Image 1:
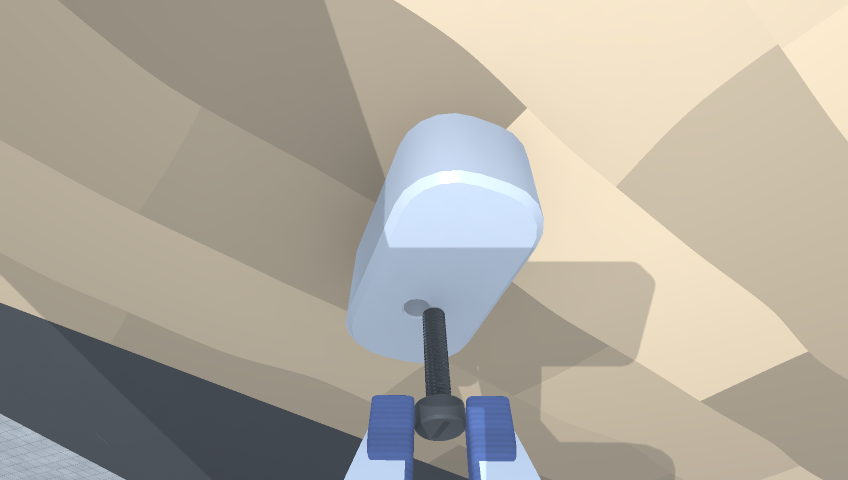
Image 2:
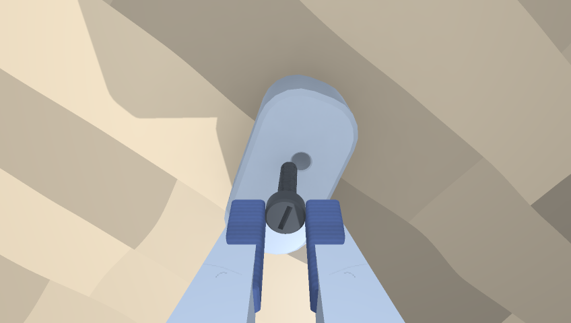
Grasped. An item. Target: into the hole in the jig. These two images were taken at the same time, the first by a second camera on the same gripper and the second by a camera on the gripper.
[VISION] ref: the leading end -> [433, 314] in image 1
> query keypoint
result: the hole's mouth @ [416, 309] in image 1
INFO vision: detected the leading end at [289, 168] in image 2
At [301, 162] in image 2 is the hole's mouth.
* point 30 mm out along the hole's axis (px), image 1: [413, 435]
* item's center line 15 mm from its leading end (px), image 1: [437, 373]
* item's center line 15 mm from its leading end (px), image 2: [287, 192]
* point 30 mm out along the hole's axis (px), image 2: [306, 217]
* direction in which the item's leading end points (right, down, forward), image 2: [0.04, -0.40, 0.92]
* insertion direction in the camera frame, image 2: [0.00, -0.41, 0.91]
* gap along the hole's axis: 2.3 mm
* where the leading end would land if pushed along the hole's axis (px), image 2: [288, 165]
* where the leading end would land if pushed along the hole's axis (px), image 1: [433, 306]

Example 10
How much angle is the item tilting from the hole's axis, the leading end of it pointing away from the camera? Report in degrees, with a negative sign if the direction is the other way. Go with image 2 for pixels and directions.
1

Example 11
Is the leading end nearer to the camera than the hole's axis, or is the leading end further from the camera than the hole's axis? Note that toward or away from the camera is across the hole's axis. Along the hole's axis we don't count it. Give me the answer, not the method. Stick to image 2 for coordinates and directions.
further

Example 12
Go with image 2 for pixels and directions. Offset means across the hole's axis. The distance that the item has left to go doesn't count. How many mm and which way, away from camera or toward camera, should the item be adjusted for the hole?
0.9 mm toward the camera.

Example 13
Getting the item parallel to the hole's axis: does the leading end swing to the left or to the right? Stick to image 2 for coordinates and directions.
left

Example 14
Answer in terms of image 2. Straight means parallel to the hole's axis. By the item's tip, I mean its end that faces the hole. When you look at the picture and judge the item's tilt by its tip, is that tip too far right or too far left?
The tip is too far right.

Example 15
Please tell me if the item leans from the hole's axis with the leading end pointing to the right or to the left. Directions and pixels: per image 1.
left

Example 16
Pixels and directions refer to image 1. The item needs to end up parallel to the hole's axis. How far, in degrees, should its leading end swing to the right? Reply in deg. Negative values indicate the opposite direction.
2
